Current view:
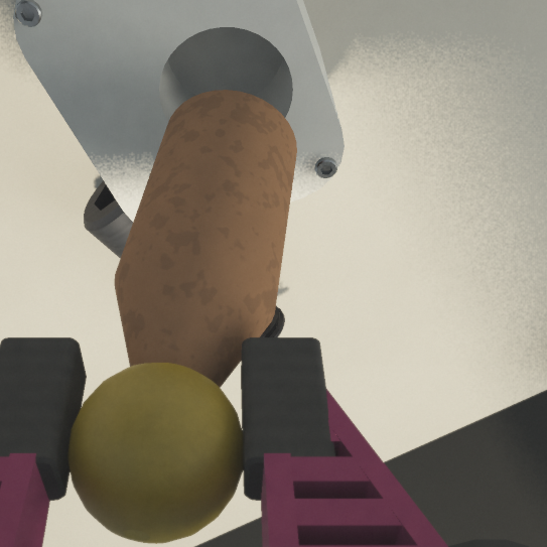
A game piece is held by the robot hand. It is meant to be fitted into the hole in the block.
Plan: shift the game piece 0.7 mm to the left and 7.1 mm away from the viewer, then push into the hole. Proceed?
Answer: Not yet. That move goes the wrong way. Swing the game piece's back end 9.4° to the right and 7.1° toward the viewer, pivoting on its leading end. Shift the game piece 0.7 mm to the left and 7.1 mm toward the viewer. Then push it straight in.
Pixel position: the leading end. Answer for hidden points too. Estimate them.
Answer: (230, 146)
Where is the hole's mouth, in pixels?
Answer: (226, 93)
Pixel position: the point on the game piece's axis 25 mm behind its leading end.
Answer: (208, 239)
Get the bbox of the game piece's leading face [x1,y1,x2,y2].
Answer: [168, 90, 294, 194]
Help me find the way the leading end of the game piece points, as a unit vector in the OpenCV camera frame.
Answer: [0.16, -0.74, 0.65]
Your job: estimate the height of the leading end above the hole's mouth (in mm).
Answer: 7.4 mm
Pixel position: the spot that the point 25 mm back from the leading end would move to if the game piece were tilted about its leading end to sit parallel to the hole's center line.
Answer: (233, 225)
